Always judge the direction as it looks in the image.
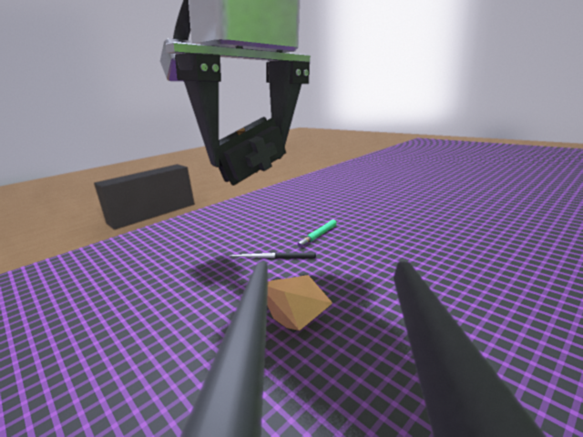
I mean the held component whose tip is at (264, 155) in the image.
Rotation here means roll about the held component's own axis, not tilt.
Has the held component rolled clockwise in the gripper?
No

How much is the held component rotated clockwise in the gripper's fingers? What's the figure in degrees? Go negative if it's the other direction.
-21

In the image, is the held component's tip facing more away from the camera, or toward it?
Toward
